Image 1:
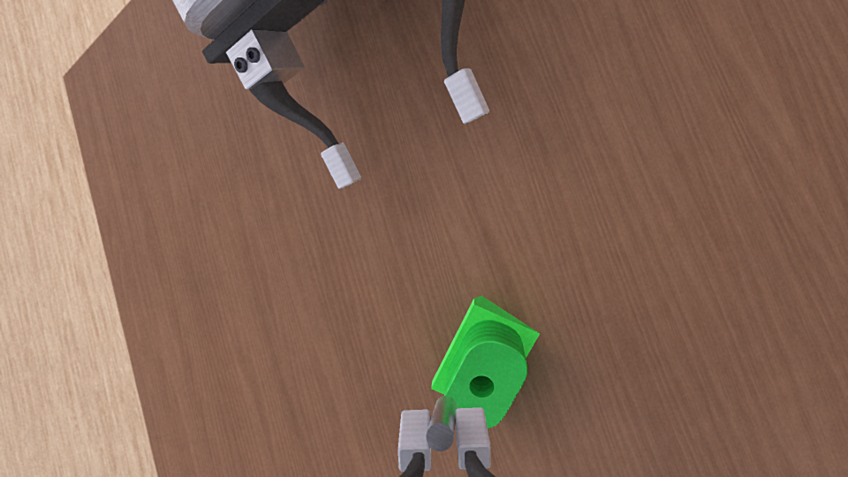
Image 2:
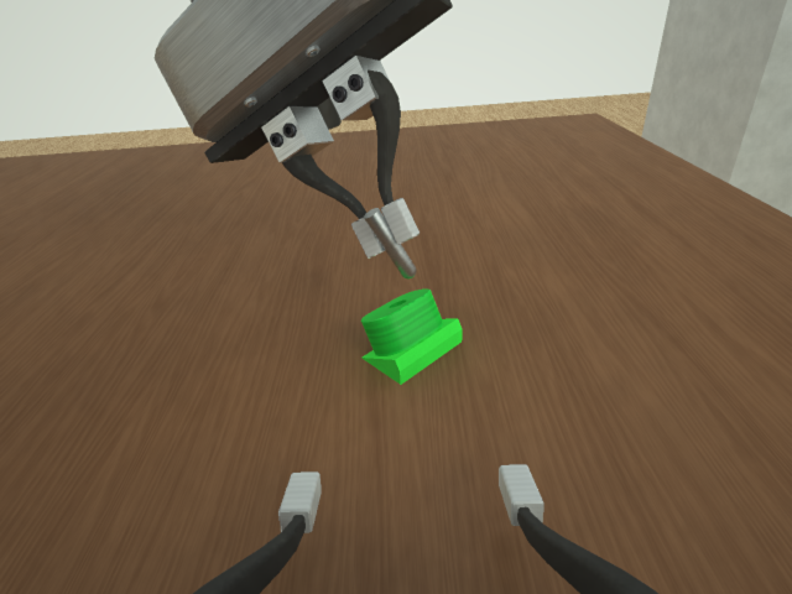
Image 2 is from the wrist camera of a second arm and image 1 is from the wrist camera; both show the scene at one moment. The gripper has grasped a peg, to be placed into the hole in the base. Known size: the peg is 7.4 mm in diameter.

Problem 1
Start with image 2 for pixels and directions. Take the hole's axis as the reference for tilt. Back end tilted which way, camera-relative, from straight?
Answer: Toward the camera.

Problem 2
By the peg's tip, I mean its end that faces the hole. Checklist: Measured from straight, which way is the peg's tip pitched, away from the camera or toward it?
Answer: The tip is pitched 18° away from the camera.

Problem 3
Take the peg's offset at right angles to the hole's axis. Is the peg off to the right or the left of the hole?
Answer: It's off to the right.

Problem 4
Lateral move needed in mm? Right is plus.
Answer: -11 mm

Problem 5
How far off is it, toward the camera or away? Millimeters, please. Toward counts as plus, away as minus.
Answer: +5 mm

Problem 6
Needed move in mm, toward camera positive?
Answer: -5 mm

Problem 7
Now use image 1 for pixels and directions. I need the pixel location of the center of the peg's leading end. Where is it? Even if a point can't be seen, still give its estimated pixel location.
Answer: (446, 404)

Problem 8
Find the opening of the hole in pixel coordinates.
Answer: (481, 386)

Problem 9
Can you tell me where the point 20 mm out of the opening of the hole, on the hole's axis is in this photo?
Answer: (482, 422)

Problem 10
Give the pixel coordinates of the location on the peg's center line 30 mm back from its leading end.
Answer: (441, 431)

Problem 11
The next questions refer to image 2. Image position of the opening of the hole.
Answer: (397, 303)

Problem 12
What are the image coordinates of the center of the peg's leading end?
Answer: (412, 276)

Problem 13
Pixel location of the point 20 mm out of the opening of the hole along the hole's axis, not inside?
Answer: (381, 264)

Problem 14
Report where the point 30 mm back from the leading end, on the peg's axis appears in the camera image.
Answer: (377, 223)

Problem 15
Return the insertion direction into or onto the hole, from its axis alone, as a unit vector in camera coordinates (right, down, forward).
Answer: [0.37, 0.91, 0.19]

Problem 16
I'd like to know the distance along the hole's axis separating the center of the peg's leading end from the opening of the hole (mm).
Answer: 10 mm

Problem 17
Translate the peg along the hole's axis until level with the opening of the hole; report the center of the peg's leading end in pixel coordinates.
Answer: (420, 297)

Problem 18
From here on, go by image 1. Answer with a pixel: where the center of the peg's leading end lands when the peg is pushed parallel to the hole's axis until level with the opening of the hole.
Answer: (448, 387)

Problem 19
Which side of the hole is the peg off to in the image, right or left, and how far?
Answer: Left, 12 mm
